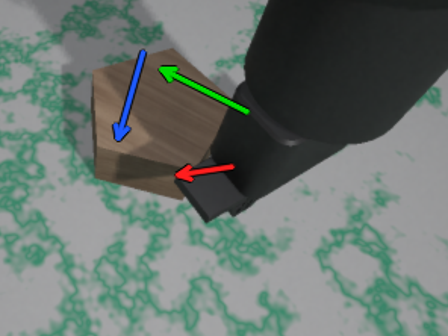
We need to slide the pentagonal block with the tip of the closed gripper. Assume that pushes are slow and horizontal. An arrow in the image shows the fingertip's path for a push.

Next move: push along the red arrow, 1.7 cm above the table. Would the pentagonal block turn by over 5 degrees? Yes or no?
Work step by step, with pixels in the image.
The push goes from (232, 166) to (178, 175).
In the image, it goes mostly left.
The center of mass is at (154, 123).
The push's line passes below the center of mass.
Pushing left, below the center of mass, turns it clockwise.
Answer: Yes
